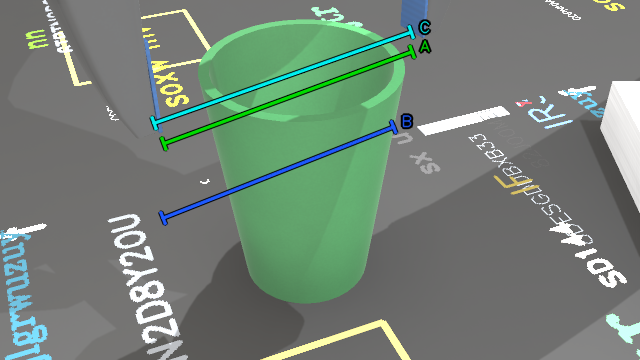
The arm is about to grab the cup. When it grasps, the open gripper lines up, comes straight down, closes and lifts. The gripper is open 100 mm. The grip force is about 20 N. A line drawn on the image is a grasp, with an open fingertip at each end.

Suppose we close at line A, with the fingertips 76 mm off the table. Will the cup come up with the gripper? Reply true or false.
true
